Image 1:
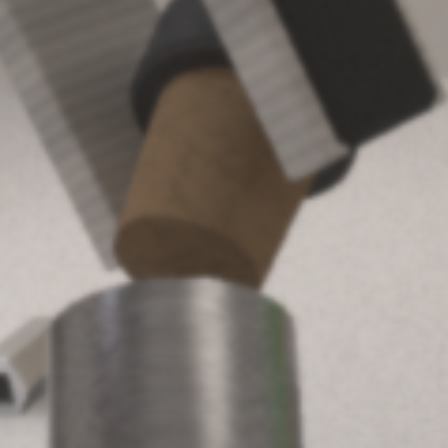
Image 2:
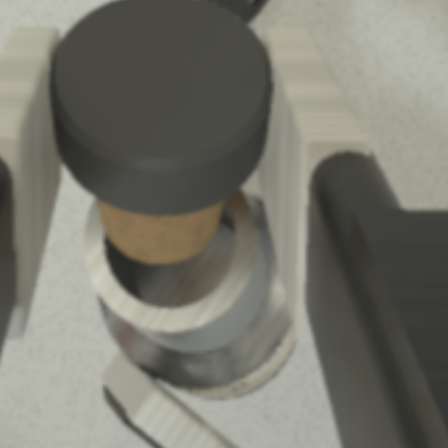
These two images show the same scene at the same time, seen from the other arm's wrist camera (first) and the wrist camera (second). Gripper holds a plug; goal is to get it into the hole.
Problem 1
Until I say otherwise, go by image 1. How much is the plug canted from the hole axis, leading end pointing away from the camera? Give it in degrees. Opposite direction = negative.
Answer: -6

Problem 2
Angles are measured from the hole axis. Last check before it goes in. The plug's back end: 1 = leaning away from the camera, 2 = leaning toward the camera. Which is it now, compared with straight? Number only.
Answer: 1

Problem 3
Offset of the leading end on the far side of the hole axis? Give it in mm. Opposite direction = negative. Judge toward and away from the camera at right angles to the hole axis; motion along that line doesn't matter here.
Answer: +1.5

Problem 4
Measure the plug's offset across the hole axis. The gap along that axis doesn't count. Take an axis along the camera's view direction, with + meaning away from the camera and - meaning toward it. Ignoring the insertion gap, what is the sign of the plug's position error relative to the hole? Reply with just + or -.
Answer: +
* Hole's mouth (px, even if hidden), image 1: (172, 338)
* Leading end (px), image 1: (186, 267)
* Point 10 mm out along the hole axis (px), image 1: (169, 258)
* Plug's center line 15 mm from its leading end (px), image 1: (225, 166)
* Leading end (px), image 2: (159, 208)
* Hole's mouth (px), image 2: (169, 238)
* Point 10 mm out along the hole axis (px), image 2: (160, 224)
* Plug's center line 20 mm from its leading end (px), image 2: (160, 128)
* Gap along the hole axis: 9.7 mm
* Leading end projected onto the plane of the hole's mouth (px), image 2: (168, 222)
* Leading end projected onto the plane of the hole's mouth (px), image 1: (188, 344)

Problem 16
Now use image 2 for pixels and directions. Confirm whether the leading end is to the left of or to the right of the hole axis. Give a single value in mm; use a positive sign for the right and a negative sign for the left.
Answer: 0.0

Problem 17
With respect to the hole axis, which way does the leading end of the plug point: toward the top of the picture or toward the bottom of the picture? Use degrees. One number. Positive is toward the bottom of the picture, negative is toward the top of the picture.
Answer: +19

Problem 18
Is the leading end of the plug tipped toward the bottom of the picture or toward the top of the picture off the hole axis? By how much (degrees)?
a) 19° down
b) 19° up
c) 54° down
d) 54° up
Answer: a
